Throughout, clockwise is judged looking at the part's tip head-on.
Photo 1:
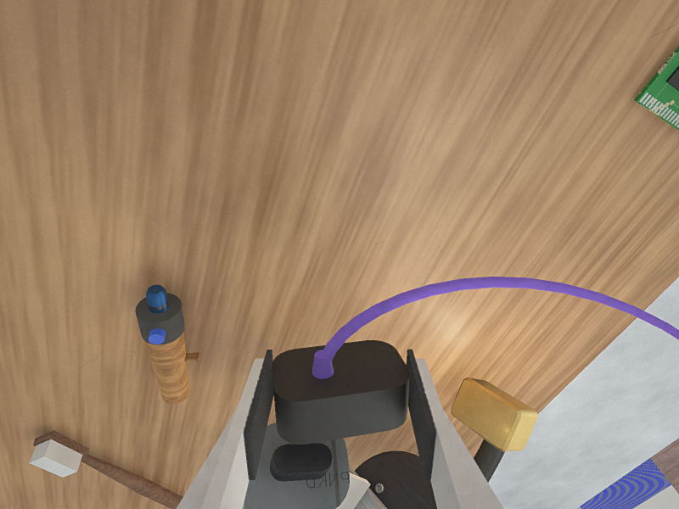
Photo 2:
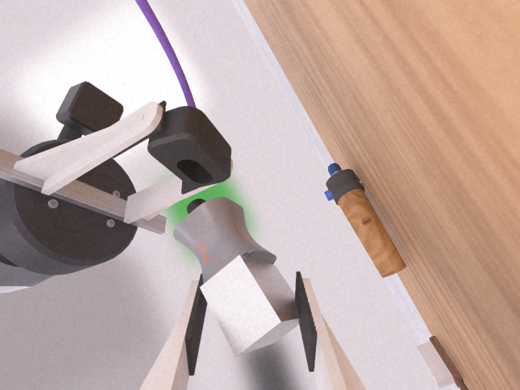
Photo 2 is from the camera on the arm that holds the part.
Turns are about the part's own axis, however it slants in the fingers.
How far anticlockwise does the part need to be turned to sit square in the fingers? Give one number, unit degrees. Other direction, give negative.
27.7
